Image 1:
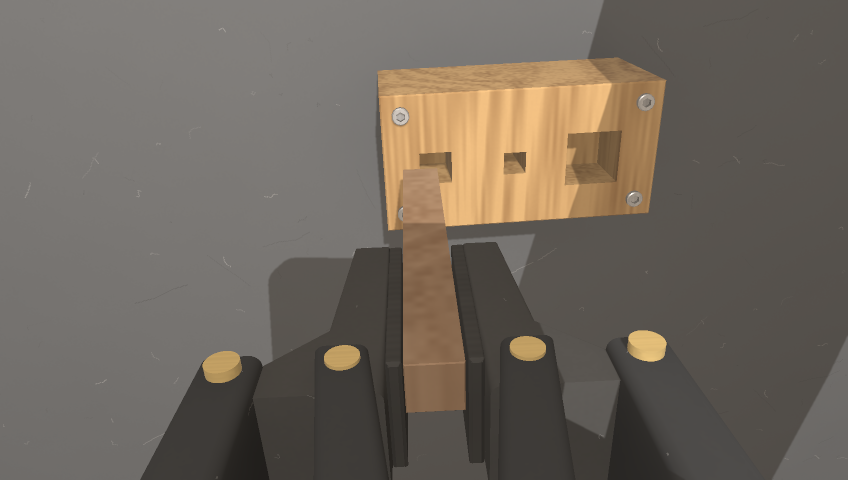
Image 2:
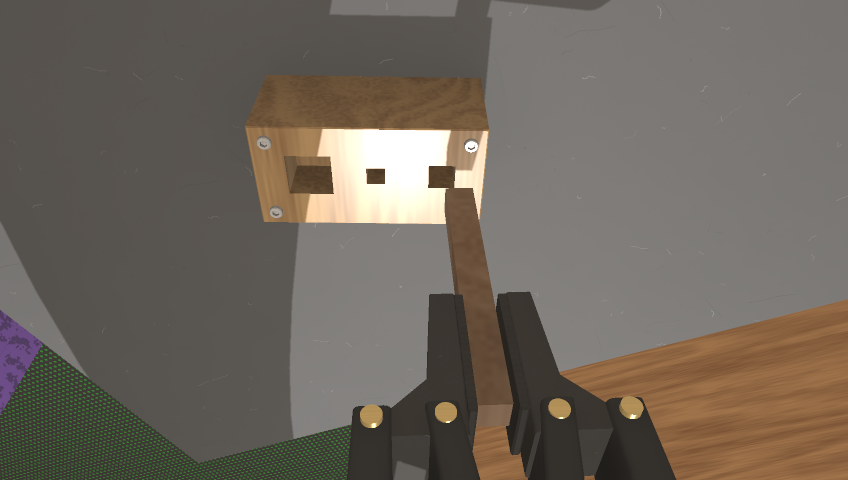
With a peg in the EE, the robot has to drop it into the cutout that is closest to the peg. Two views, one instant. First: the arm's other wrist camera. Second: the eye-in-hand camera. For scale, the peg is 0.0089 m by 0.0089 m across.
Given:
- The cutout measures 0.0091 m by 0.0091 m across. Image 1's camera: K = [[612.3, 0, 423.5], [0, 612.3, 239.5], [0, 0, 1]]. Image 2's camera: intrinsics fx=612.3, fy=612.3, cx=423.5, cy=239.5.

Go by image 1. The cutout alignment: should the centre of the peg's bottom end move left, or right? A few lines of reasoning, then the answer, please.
Tip at (420, 184), cutout at (435, 168)
Gap along the axis ≈ 12.2 mm
Pushed straight in, it lands at (417, 169)
Its miss has a component of 17.8 px left
Scale that way ≈ 3.54 px/mm
Offset = 17.8 / 3.54 = 5.0 mm
=> Right

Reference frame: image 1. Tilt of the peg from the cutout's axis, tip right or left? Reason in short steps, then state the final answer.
Tip at (420, 184)
50 mm back along its center line: (427, 278)
If it were straight, that would be at (439, 277)
The difference has a component of 11.9 px left
At about 5.22 px/mm, that's 11.9 / 5.22 = 2.3 mm
Its back end leans asin(2.3 / 50) = 3° that way, so its tip points right
=> Right
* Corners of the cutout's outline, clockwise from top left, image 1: (419, 153), (451, 151), (452, 182), (420, 184)
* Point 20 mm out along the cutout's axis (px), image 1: (443, 194)
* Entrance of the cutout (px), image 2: (441, 177)
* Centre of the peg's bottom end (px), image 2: (458, 198)
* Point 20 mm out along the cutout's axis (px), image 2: (443, 213)
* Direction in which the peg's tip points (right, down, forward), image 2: [-0.05, -0.65, 0.76]
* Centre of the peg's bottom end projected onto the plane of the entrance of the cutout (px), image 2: (456, 177)
